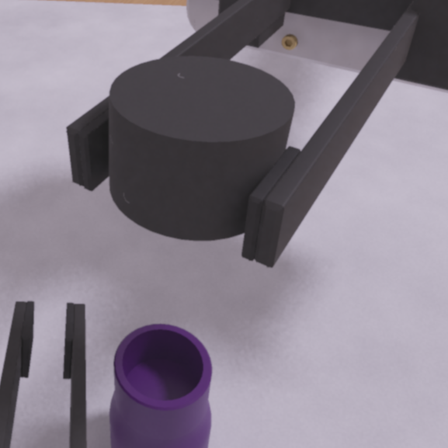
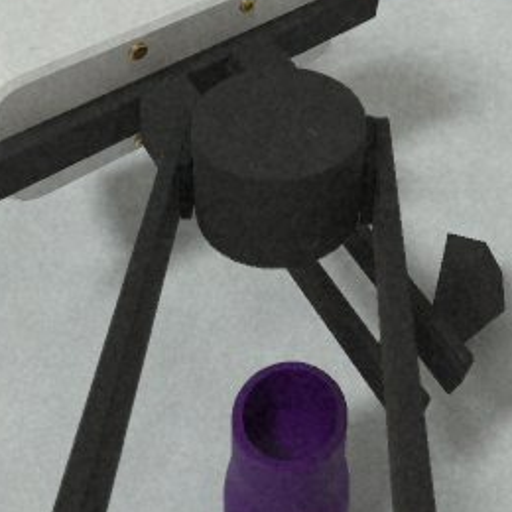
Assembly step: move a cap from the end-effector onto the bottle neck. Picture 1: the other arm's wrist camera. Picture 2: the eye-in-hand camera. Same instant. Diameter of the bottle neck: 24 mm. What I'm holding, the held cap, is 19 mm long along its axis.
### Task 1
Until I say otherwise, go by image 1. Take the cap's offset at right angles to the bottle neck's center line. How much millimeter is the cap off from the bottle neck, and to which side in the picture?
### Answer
3.4 mm to the right
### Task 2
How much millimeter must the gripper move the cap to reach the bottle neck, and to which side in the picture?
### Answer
3.4 mm to the left
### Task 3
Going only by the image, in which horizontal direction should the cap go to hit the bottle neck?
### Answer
Leftward
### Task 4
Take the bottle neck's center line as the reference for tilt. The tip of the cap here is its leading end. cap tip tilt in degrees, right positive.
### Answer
-2
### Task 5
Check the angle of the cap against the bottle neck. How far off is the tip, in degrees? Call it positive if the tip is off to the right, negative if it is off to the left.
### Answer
-2°
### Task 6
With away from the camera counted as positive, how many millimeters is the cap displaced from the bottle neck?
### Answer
-1.0 mm
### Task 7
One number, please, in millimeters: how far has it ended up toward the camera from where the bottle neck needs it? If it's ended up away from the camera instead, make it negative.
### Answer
+1.0 mm
